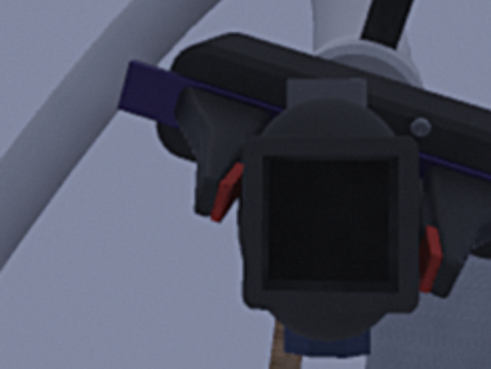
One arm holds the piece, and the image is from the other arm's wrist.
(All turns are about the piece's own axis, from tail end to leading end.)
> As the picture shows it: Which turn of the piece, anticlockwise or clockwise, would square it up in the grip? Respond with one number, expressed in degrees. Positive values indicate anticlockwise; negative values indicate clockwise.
-18
